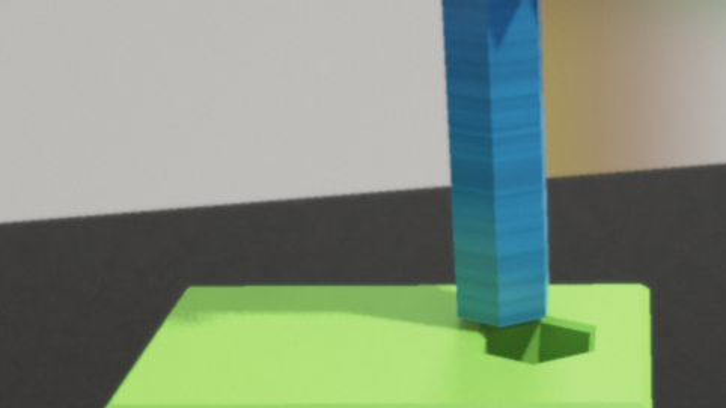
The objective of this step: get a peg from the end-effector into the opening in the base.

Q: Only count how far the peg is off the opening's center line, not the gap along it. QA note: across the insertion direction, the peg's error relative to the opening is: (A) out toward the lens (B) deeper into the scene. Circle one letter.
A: B
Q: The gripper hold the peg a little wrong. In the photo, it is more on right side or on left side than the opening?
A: Left side
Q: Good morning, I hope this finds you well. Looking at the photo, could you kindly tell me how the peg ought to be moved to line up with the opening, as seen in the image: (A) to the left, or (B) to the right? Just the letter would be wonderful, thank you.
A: B
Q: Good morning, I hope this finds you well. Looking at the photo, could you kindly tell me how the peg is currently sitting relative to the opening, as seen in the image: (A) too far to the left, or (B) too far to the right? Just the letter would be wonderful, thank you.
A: A
